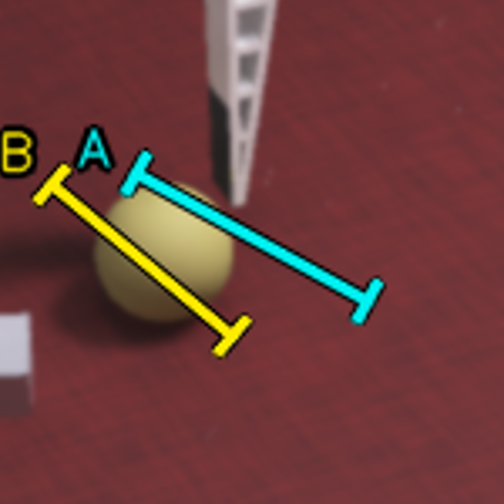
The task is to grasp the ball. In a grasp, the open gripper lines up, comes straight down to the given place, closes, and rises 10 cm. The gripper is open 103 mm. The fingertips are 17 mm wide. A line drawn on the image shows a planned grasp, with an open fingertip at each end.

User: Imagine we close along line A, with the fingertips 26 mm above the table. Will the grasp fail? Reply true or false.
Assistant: true
